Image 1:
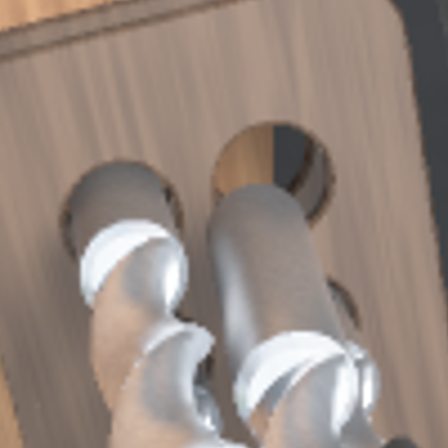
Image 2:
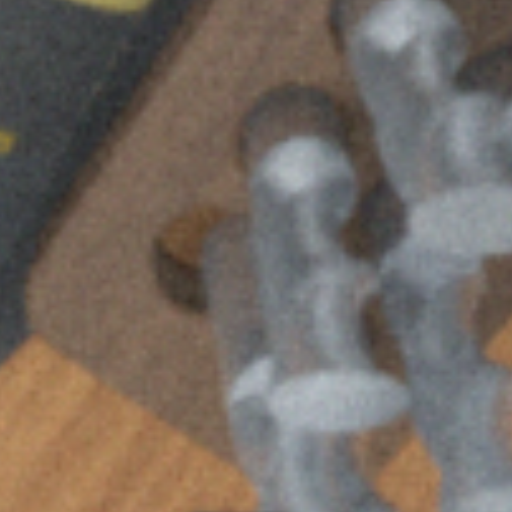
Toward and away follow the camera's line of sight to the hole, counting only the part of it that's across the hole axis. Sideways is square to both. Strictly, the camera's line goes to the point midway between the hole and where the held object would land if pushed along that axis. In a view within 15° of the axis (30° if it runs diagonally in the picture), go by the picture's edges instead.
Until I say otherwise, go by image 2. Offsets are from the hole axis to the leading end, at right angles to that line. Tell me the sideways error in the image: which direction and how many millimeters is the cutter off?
Right, 4.8 mm

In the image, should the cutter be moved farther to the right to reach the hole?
No

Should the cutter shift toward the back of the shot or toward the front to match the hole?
Toward the back

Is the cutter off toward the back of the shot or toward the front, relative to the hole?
Toward the front

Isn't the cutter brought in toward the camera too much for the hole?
Yes

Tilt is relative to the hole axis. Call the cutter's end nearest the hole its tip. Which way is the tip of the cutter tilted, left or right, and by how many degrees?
Left, 4 degrees

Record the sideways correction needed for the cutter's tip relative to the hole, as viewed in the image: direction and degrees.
Right, 4°
